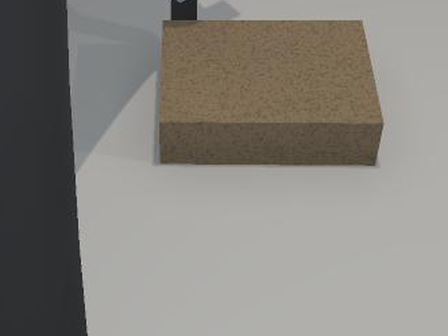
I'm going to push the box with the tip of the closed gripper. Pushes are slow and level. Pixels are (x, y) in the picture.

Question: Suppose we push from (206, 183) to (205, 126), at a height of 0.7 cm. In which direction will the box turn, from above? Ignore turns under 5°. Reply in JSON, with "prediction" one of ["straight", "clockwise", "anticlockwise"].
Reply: {"prediction": "clockwise"}

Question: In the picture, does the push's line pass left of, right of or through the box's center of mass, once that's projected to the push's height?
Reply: Left of it

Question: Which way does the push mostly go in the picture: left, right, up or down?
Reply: up
